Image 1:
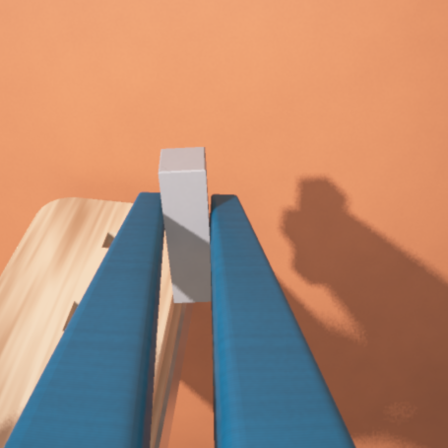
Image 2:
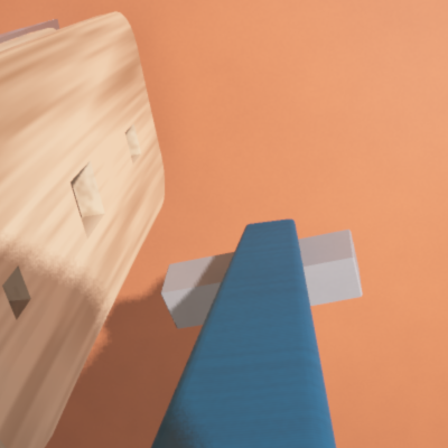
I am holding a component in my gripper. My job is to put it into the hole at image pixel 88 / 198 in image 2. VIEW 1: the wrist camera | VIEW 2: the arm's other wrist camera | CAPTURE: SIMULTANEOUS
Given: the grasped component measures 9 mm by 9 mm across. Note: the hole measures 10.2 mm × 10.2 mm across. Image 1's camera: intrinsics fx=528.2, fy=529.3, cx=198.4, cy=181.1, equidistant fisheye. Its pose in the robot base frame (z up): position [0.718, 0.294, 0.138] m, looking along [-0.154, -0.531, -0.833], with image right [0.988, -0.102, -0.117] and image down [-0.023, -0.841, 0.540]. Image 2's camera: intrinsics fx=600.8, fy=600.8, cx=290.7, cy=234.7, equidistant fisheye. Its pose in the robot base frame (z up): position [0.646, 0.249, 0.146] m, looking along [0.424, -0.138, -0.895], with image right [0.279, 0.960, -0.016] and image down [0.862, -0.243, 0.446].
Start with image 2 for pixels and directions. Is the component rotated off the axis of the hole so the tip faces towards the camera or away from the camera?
Away
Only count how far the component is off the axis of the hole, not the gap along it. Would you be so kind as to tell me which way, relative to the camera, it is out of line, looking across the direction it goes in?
Away from the camera
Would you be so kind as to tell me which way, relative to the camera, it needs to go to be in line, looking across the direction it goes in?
Toward the camera
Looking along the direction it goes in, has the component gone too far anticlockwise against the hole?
Yes
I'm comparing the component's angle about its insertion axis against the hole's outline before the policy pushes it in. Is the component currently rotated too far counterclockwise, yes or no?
Yes.
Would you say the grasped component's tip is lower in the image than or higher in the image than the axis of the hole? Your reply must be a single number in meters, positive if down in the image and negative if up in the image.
+0.0193
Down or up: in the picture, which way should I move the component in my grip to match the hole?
up
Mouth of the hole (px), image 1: (88, 318)
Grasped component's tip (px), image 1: (193, 289)
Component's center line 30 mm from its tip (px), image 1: (184, 183)
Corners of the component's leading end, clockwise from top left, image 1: (175, 276), (212, 275), (213, 302), (174, 303)
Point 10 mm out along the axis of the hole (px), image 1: (83, 289)
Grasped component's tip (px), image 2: (172, 296)
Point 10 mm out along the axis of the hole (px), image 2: (143, 190)
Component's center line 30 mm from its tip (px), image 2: (325, 268)
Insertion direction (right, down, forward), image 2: [-0.99, 0.12, 0.08]
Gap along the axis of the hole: 0.0077 m
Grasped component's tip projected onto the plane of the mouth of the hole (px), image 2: (135, 300)
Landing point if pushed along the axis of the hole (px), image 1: (192, 311)
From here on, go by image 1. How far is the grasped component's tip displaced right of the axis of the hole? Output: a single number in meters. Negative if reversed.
+0.0256
